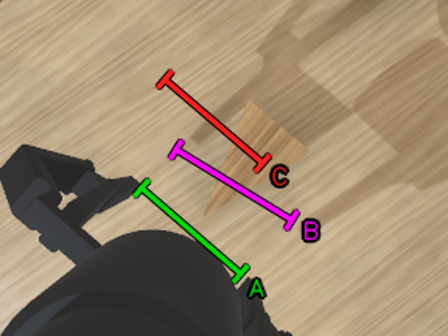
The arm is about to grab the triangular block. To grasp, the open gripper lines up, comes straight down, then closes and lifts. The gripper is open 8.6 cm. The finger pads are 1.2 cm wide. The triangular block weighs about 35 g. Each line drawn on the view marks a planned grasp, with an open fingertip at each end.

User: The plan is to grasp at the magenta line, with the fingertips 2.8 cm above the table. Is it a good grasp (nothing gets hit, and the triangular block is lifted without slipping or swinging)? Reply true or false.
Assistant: true
